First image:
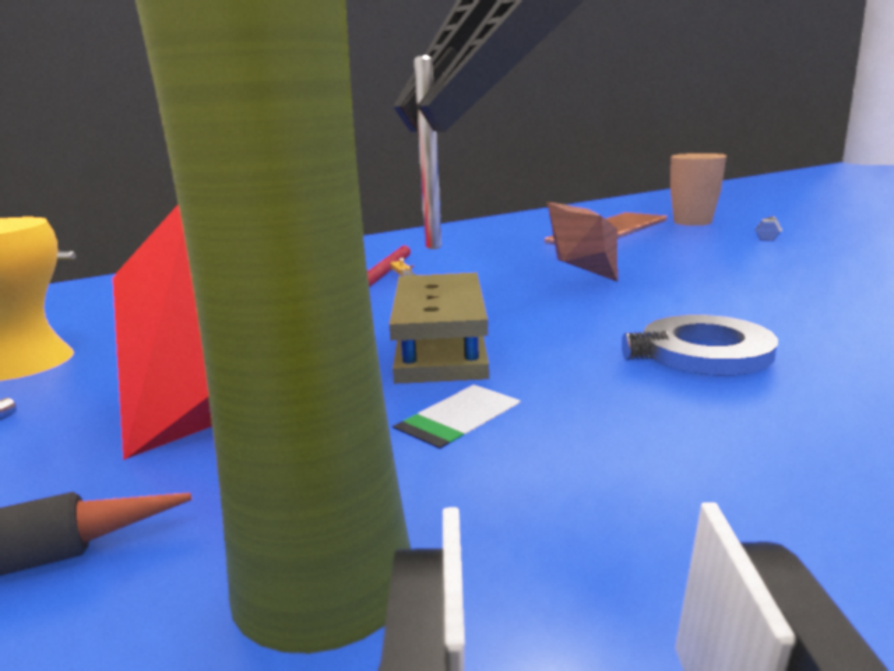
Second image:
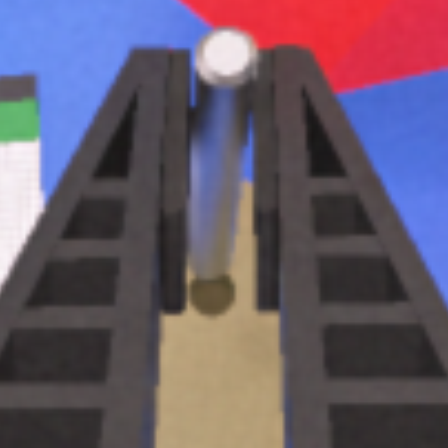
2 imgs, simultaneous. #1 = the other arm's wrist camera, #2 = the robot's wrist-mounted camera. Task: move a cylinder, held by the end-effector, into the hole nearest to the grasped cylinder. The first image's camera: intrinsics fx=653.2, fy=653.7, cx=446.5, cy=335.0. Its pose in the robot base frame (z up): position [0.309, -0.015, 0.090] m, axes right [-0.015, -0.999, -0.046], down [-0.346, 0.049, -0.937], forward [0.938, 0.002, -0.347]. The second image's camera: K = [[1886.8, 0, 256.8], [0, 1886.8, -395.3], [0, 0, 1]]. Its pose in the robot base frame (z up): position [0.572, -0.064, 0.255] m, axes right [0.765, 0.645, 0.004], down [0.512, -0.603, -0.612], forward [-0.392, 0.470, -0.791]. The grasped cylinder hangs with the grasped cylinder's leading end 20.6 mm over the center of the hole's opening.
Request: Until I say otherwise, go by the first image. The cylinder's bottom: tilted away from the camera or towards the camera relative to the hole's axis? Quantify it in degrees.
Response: Towards, 3°
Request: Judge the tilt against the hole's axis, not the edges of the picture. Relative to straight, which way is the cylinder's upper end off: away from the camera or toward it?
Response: Its upper end is off away from the camera.
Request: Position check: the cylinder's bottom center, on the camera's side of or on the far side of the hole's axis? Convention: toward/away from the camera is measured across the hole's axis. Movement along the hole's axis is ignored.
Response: Far side
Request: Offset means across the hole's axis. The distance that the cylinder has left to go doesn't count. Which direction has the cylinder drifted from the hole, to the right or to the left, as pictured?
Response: It has drifted to the right.
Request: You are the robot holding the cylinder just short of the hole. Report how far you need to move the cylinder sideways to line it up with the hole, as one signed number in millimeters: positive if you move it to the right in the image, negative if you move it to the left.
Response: -2.0 mm
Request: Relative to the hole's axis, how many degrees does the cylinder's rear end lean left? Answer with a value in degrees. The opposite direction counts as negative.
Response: 0
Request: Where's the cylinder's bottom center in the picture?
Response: [433, 248]
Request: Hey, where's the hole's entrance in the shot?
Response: [431, 309]
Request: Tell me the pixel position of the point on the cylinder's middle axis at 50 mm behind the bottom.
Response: [424, 87]
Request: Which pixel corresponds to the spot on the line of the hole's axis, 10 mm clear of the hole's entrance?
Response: [429, 280]
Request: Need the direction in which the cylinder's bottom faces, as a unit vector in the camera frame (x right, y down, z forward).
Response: [0.05, 0.95, 0.29]
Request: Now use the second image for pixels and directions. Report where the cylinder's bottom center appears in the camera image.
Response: [208, 255]
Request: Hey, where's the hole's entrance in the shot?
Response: [211, 292]
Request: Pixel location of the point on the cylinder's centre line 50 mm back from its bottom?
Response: [223, 90]
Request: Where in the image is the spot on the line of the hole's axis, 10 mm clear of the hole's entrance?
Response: [210, 265]
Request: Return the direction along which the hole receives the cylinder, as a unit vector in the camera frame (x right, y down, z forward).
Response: [0.00, 0.61, 0.79]
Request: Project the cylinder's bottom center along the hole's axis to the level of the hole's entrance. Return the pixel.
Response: [211, 313]
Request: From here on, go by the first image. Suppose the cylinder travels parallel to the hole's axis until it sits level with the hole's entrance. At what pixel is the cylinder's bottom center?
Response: [436, 307]
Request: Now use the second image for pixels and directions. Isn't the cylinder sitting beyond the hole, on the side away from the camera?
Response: No
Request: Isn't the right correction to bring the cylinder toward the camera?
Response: No
